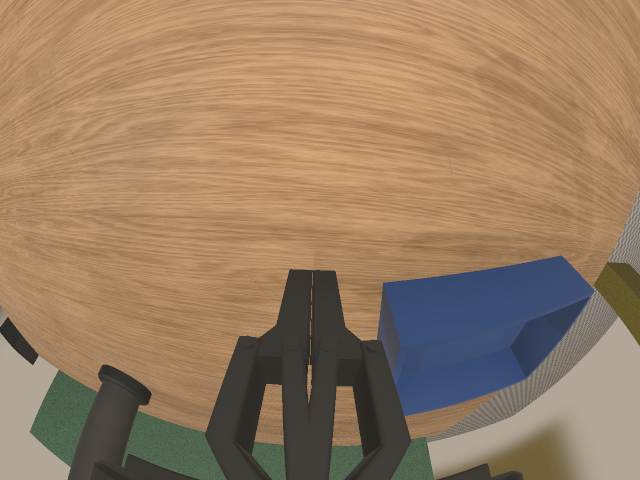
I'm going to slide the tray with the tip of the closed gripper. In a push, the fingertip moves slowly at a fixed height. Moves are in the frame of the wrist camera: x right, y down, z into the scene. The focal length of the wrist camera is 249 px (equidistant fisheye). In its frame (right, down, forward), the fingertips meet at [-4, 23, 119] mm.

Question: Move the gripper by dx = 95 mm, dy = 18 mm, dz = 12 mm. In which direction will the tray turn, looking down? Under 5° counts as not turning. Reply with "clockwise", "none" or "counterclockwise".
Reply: clockwise

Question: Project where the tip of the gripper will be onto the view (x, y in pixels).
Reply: [468, 306]
